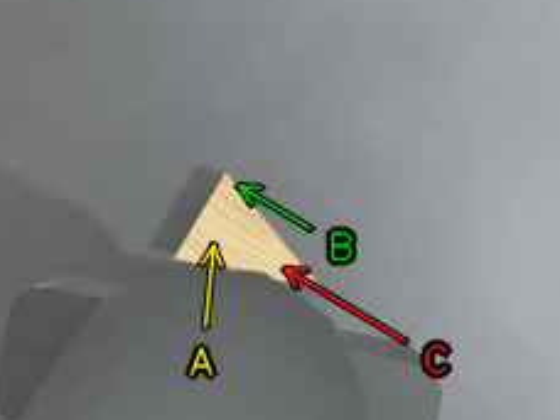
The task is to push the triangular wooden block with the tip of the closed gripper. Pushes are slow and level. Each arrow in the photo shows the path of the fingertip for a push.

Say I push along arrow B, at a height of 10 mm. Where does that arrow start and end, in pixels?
From (310, 228) to (239, 186)

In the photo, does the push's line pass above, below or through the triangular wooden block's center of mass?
Above it

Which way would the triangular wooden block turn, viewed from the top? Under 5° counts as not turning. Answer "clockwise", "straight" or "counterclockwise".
counterclockwise
